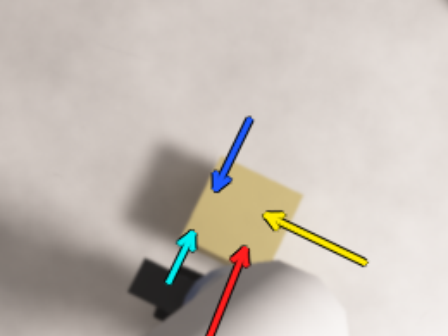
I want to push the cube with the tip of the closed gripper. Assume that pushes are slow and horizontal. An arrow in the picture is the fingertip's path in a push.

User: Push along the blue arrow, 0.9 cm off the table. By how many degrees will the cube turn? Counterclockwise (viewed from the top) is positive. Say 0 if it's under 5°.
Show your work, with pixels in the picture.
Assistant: The push goes from (249, 119) to (216, 188).
In the picture, it goes mostly down.
The center of mass is at (240, 220).
The push's line passes left of the center of mass.
Pushing down, left of the center of mass, turns it counterclockwise.
Answer: 13
